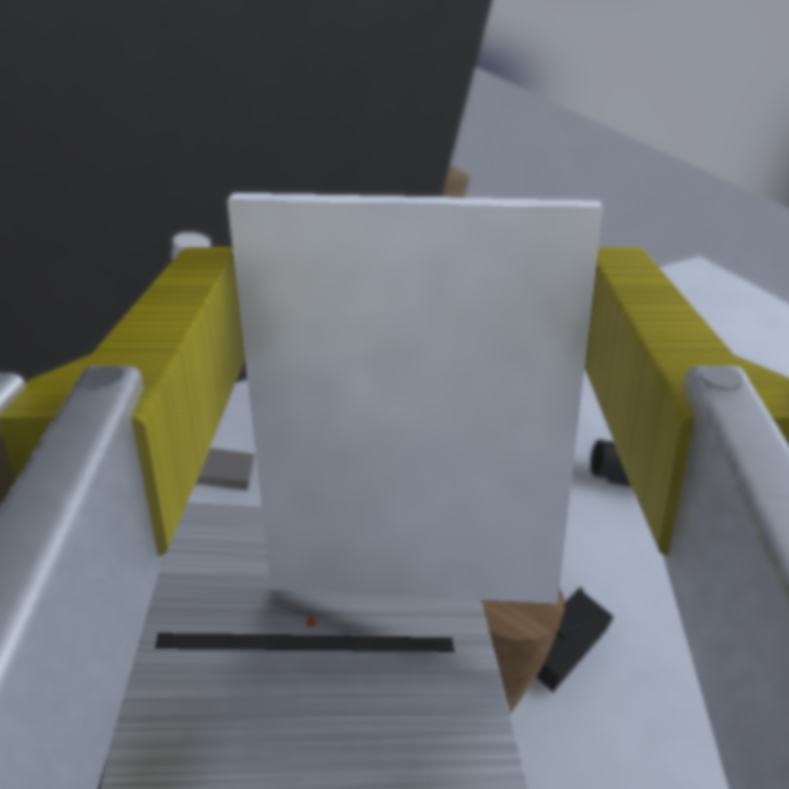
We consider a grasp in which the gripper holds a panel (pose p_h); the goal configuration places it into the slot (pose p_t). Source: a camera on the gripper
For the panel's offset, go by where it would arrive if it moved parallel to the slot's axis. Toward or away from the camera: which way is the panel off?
Away from the camera
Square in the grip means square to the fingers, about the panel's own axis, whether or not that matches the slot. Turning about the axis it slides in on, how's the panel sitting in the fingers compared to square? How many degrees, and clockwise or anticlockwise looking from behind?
4 degrees clockwise
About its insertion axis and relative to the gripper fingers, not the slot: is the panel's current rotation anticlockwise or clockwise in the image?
clockwise
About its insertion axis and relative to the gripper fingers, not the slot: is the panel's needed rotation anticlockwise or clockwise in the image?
anticlockwise
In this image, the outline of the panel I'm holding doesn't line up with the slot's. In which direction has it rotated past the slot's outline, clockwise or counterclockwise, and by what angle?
Clockwise, 12°.
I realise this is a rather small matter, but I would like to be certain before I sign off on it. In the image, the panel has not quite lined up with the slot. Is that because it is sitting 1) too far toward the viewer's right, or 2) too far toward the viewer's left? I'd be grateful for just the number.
1
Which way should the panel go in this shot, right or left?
It should go left.
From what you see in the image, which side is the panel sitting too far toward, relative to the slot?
The right
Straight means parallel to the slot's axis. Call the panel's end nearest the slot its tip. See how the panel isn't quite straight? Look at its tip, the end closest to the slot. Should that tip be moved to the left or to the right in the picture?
Left
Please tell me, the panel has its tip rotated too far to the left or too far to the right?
Too far to the right.
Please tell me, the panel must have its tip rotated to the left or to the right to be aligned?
To the left.
